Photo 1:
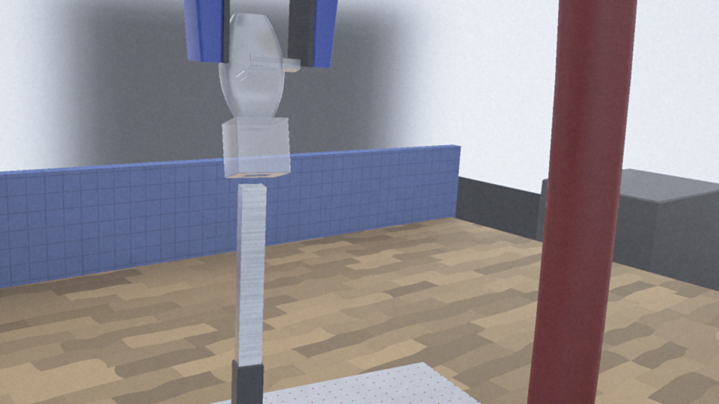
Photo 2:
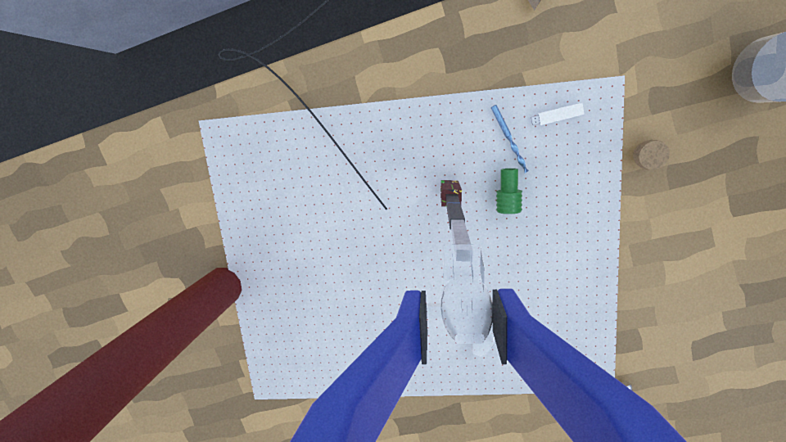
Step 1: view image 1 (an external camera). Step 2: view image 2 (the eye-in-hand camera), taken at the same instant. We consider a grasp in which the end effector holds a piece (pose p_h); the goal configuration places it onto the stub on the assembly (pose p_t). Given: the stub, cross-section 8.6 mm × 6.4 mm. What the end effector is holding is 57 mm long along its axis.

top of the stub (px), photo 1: [252, 185]
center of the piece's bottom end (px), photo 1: [257, 175]
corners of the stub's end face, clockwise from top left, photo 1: [238, 184], [261, 183], [266, 187], [242, 187]
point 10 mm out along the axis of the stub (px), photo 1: [252, 157]
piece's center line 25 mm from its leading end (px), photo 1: [253, 105]
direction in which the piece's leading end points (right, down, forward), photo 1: [0.06, 1.00, -0.04]
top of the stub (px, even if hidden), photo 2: [464, 255]
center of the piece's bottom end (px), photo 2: [461, 257]
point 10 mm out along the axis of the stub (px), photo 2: [465, 262]
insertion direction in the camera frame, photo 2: [0.10, -0.24, 0.97]
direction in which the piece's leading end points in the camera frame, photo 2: [0.09, -0.49, 0.86]
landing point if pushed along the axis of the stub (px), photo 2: [461, 255]
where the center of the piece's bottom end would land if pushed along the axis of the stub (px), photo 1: [257, 185]

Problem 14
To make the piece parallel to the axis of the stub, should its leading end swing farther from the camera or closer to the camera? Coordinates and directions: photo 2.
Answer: farther

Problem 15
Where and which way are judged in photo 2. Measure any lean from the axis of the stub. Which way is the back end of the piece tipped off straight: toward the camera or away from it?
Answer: The back end is tipped away from the camera.

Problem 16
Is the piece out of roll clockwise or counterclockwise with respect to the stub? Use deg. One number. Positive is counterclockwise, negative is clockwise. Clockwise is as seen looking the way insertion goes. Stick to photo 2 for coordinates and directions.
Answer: 4

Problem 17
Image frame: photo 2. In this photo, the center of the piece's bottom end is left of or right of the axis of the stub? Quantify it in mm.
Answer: 2 mm left

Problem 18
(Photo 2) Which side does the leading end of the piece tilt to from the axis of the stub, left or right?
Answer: right

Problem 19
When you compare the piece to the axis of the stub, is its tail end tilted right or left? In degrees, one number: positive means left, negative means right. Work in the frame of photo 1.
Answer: 4

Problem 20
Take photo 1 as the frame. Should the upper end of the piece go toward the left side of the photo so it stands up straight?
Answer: No

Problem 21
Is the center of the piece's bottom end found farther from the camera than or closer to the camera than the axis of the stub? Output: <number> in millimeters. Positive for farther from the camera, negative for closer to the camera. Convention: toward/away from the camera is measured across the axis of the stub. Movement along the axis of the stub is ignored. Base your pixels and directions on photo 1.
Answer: 0
